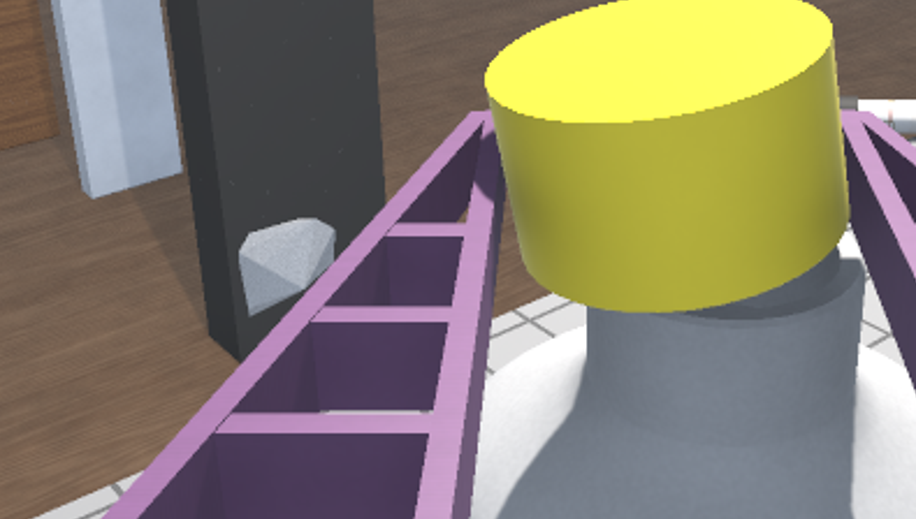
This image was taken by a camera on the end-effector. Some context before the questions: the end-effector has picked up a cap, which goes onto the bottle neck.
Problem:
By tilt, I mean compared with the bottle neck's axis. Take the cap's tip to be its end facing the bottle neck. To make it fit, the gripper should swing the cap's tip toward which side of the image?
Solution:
Left
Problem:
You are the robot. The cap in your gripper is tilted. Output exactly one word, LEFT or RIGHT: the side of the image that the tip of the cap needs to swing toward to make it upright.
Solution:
LEFT
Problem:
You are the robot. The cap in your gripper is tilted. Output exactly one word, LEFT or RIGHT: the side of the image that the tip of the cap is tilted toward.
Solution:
RIGHT
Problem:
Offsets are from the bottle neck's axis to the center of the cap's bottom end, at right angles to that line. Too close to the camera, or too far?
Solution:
Too close.
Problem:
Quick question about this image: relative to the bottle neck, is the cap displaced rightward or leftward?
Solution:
It's displaced leftward.
